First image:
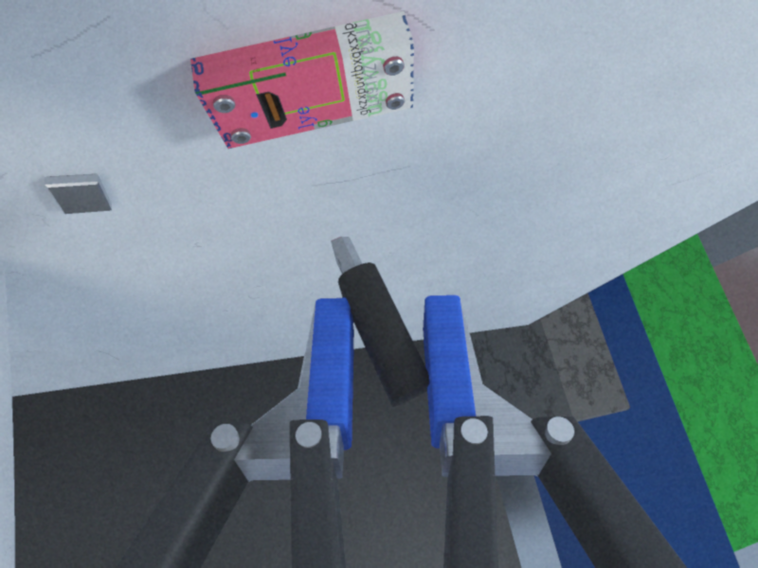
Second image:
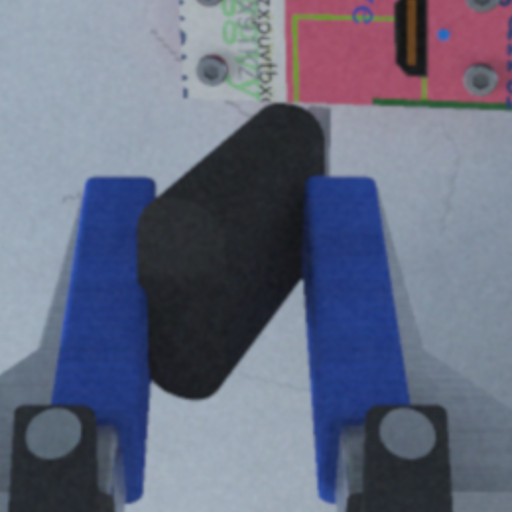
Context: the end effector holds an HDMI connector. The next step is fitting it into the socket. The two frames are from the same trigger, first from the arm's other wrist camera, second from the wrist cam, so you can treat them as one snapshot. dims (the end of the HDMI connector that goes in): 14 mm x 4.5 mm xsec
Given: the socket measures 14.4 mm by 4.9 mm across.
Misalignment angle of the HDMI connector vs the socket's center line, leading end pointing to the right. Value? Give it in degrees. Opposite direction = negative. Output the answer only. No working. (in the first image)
-12
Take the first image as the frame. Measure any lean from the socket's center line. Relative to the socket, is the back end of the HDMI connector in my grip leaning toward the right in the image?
Yes
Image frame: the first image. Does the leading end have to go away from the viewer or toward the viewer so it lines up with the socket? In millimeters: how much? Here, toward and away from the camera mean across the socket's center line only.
Away, 3.9 mm
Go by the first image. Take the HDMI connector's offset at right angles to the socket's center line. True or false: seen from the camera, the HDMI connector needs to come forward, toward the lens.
False
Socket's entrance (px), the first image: [273, 110]
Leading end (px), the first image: [342, 248]
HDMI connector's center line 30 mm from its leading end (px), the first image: [396, 361]
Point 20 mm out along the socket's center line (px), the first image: [285, 173]
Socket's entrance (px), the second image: [411, 33]
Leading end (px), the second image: [313, 157]
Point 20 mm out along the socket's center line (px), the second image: [406, 72]
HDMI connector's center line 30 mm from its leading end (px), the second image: [215, 262]
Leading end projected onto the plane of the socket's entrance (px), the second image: [347, 49]
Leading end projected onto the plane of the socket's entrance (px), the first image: [308, 94]
